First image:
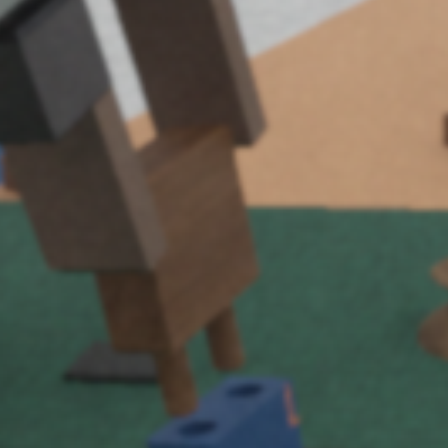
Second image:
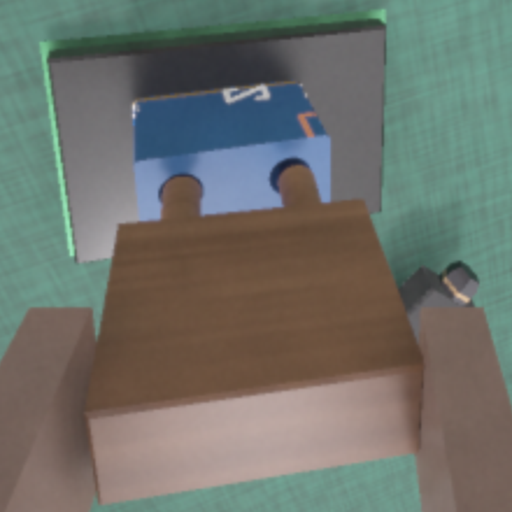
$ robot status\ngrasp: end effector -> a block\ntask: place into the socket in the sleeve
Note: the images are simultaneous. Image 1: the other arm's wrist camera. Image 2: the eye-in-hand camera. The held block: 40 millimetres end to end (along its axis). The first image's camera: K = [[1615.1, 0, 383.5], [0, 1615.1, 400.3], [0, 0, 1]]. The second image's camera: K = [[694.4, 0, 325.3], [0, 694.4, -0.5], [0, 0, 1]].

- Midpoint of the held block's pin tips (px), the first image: x=207, y=389
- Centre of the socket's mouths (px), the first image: x=221, y=409
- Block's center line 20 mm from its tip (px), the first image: x=180, y=274
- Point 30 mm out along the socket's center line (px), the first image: x=191, y=229
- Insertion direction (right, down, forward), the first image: [0.12, 0.93, 0.35]
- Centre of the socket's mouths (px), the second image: x=236, y=184
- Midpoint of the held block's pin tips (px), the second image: x=240, y=184
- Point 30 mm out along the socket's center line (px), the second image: x=277, y=338
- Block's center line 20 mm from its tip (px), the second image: x=249, y=283
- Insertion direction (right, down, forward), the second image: [-0.26, -0.31, 0.91]
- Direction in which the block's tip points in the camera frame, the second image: [-0.17, -0.32, 0.93]
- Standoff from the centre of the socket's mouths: 3.4 mm
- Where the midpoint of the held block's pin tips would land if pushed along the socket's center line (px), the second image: x=236, y=172
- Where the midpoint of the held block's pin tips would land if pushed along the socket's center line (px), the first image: x=210, y=408
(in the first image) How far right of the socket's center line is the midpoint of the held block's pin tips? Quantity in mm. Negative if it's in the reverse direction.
-1.8
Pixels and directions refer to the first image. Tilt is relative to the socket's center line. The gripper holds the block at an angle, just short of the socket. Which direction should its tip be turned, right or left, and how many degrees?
Left, 3 degrees
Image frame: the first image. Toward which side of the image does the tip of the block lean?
Right
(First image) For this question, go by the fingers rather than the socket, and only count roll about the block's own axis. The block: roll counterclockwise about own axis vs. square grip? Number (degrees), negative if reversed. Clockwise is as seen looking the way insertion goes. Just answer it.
0
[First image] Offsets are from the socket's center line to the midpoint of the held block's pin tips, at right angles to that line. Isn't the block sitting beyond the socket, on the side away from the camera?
Yes
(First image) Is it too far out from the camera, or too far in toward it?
Too far out from the camera, 1.1 mm.
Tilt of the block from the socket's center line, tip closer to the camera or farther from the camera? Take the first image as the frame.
Farther
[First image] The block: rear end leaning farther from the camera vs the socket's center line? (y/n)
No
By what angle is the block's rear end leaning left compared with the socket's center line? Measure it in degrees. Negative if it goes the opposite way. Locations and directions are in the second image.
5
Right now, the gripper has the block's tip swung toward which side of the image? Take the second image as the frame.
Right
